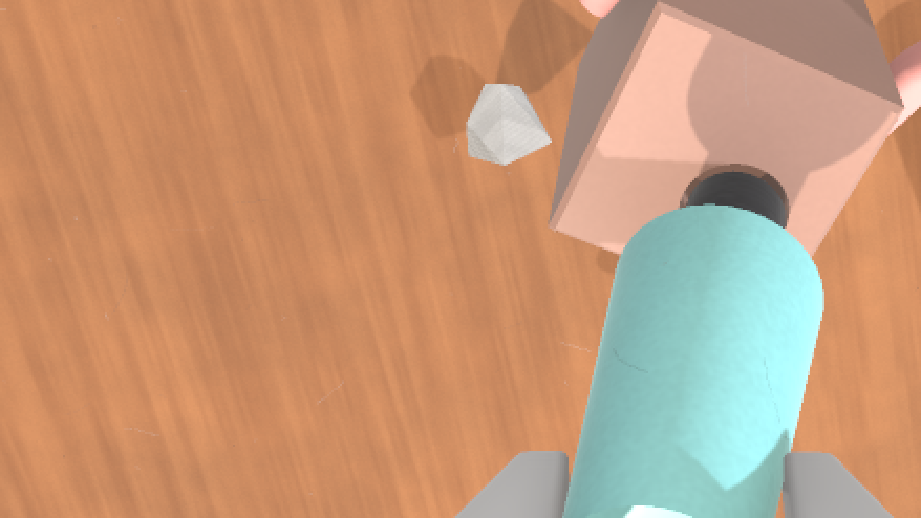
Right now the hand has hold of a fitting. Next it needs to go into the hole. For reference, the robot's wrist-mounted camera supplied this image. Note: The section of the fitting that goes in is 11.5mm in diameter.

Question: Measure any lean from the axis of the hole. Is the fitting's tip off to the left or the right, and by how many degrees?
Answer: The right, 9°
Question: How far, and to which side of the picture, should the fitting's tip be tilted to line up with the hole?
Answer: 9° to the left
